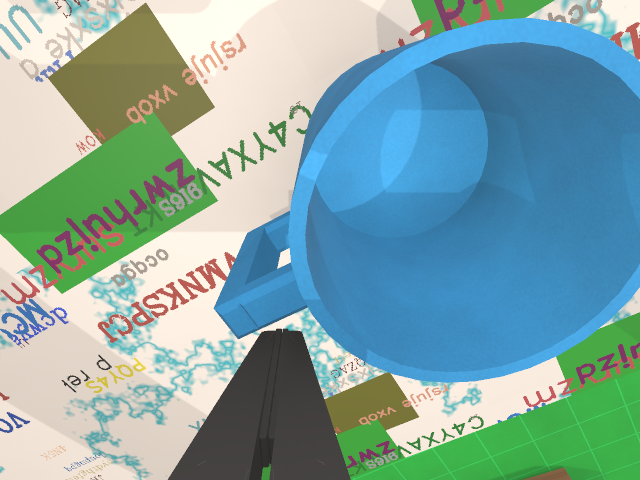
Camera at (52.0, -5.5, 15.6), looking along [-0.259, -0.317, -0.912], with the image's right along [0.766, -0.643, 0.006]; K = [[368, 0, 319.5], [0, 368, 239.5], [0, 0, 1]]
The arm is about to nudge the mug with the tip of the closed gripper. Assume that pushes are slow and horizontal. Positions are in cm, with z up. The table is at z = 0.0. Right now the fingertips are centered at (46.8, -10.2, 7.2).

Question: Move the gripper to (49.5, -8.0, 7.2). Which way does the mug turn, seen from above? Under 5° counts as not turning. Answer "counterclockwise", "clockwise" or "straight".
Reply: clockwise

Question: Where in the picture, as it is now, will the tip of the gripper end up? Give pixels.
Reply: (305, 231)

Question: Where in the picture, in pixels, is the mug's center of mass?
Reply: (402, 186)

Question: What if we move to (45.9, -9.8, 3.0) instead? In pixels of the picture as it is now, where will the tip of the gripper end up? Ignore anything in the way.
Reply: (267, 276)
